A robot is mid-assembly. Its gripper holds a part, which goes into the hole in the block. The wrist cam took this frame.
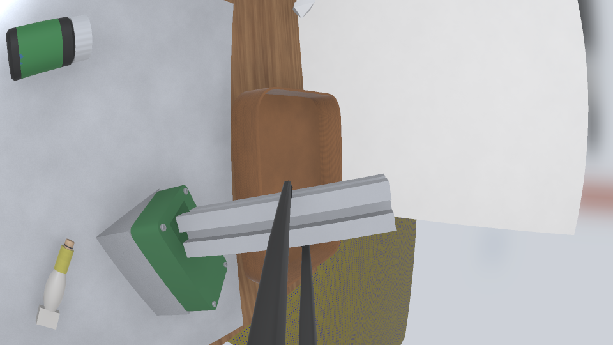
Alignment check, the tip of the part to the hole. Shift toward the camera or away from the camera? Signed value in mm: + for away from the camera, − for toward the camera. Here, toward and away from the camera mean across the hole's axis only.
4.9
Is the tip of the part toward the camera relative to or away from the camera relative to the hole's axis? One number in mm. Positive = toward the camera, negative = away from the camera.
4.9
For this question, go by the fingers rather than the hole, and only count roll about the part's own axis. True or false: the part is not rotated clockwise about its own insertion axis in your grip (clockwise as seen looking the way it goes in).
False
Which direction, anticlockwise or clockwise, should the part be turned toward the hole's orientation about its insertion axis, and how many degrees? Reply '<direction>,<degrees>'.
anticlockwise,22
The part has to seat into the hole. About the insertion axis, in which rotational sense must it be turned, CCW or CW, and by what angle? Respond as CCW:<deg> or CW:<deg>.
CCW:22
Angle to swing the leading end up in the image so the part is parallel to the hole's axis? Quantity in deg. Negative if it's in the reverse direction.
-2
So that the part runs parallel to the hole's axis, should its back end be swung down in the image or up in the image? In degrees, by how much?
up, 2°
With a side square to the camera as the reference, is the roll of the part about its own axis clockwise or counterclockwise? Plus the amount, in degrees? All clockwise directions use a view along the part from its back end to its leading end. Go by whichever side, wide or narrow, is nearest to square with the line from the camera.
counterclockwise, 14°
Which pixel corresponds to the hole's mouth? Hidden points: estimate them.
(186,227)
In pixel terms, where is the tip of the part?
(191,231)
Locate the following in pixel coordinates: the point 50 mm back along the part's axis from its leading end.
(253,223)
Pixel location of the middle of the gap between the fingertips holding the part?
(297,210)
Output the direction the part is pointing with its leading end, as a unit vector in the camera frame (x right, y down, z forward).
[-0.97, 0.18, 0.18]
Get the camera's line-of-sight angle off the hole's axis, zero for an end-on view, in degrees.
58°
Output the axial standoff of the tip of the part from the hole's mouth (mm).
7.4 mm
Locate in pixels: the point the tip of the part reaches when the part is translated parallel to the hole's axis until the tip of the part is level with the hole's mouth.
(183,232)
